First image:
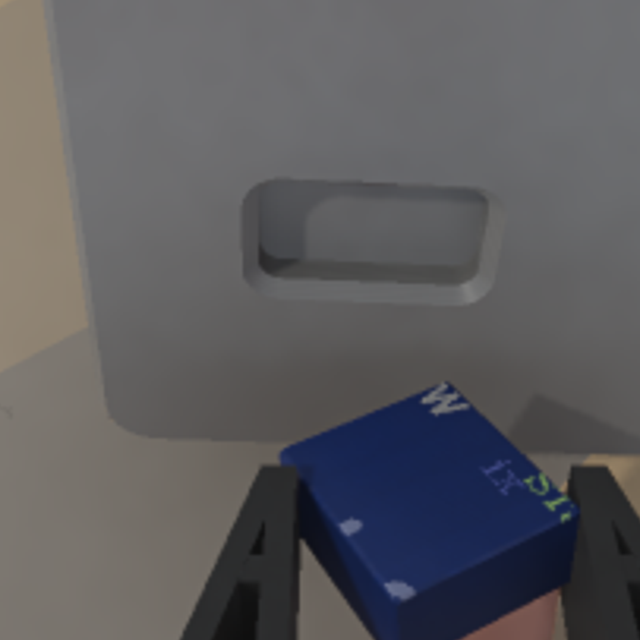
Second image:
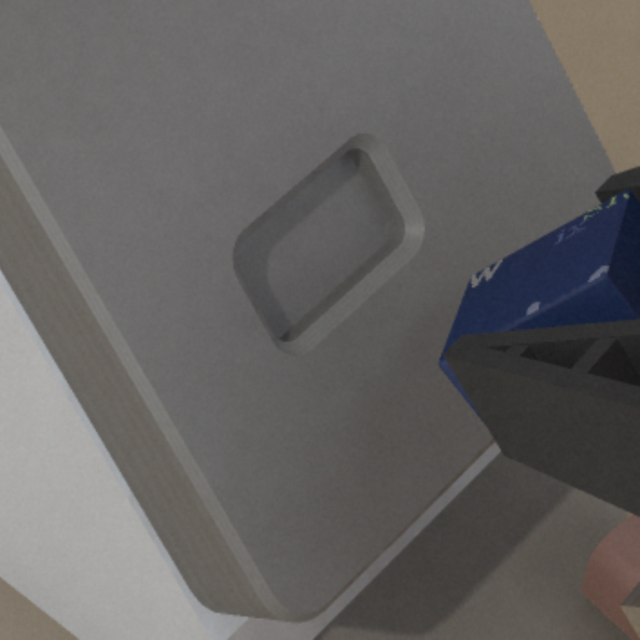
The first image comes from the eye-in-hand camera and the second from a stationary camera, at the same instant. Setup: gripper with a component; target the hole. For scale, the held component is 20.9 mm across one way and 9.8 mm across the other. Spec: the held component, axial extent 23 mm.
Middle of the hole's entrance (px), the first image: x=371, y=245
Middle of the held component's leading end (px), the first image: x=367, y=447
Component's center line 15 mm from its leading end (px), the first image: x=445, y=537
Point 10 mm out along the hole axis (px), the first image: x=373, y=309
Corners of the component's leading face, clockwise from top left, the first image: x=277, y=448, x=448, y=378, x=447, y=446, x=284, y=517
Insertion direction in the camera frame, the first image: [0.00, -0.65, 0.76]
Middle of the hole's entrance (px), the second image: x=331, y=243
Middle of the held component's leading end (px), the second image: x=478, y=350
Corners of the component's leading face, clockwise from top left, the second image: x=469, y=274, x=518, y=337, x=487, y=430, x=435, y=364
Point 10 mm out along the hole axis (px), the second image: x=386, y=239
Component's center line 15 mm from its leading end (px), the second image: x=586, y=292
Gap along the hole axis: 14.7 mm
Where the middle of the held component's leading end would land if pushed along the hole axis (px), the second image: x=394, y=352
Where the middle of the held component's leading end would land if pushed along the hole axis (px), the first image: x=365, y=348

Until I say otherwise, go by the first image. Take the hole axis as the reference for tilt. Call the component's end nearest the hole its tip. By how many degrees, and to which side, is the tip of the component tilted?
29.8° to the left

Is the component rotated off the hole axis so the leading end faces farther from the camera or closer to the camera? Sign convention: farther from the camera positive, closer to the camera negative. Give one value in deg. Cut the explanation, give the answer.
+8.8

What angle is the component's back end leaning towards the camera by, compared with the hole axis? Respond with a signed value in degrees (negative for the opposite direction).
+8.8

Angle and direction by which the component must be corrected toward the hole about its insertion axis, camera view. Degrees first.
3.2° clockwise

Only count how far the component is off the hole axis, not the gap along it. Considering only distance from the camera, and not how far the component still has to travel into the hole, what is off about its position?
It is too far from the camera

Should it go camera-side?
Yes.
